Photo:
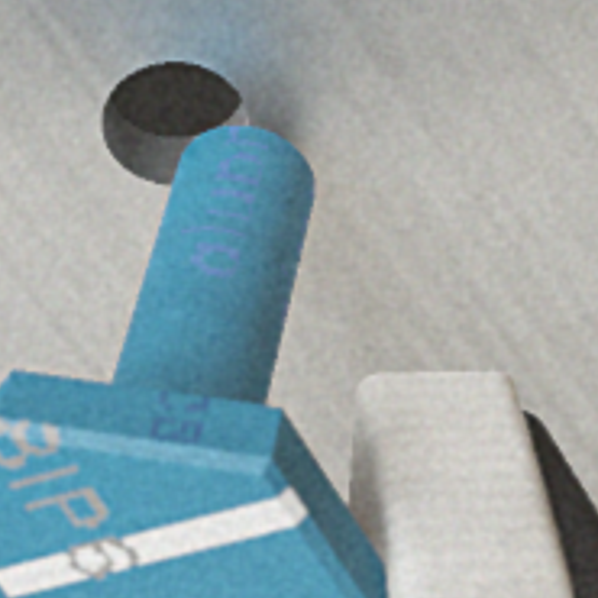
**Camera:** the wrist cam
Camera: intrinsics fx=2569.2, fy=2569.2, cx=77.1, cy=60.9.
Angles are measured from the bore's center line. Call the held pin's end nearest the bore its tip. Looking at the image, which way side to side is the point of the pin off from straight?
Right
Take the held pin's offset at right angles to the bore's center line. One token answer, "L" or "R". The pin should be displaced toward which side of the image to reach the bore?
L
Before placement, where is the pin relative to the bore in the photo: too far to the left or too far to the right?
It's too far to the right.
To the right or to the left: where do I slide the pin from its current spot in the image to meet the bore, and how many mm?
To the left, 3.8 mm
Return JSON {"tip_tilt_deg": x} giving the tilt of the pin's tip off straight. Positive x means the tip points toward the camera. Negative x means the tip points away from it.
{"tip_tilt_deg": 5}
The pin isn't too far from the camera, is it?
Yes, it is.
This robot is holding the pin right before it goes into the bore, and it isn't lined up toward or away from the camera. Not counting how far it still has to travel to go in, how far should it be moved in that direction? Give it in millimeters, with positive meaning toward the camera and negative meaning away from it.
+1.8 mm
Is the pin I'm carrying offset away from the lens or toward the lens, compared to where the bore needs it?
It's offset away from the lens.
